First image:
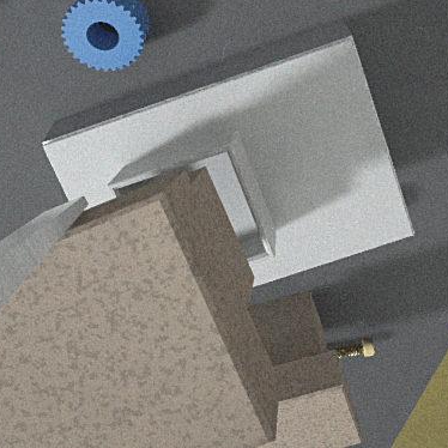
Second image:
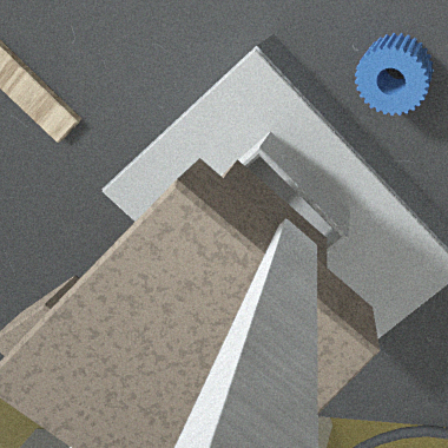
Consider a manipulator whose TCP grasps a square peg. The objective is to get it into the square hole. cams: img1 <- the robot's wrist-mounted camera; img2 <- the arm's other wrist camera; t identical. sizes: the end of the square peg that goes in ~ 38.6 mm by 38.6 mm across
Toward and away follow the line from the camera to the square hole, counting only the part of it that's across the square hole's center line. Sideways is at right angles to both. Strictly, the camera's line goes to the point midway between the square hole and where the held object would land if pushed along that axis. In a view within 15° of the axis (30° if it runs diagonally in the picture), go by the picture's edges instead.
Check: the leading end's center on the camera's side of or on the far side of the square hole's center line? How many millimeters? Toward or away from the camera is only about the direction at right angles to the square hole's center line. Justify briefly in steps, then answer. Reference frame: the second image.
The second image: leading end at [241, 242], square hole at [258, 232]
The first image: leading end at [174, 244], square hole at [192, 222]
Let g be the gap along the axis, d the offset away from the second image's camera, and s the offset to the right in the second image
s ≈ -3.7 mm
In the second image it looks 4.7 mm out along the axis: 0.51 g + 0.86 d + 0.02 s = 4.7
In the first image it looks -2.9 mm across the axis (right is positive): 0.89 d + 0.46 s = -2.9
Solving: g = 11.6 mm, d = -1.3 mm
Answer: Camera's side, 1.3 mm

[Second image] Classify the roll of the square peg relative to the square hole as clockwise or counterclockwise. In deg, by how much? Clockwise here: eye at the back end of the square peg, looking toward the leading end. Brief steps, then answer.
Across its leading end, its midline runs from [194, 203] to [286, 280]
Matched to the square hole, that would run from [197, 200] to [283, 283]
So it's rolled about 4° counterclockwise
Answer: Counterclockwise, 4 deg

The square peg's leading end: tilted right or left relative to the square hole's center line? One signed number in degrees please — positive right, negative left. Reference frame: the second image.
-2

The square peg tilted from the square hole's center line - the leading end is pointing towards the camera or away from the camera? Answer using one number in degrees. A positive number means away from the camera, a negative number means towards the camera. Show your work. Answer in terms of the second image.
If it were straight, the square peg would be seen about 33° from end-on
It's seen about 26° from end-on
Its back end leans 33 - 26 = 7° towards the camera, so its leading end points away from the camera
Answer: 7
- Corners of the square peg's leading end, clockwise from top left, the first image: [93, 211], [205, 166], [254, 276], [144, 319]
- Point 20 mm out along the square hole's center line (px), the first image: [180, 255]
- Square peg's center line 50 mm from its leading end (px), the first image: [107, 347]
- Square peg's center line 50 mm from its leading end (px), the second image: [196, 346]
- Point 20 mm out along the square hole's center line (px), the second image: [243, 265]
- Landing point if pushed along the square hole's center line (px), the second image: [250, 225]
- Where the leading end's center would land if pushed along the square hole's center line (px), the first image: [182, 226]
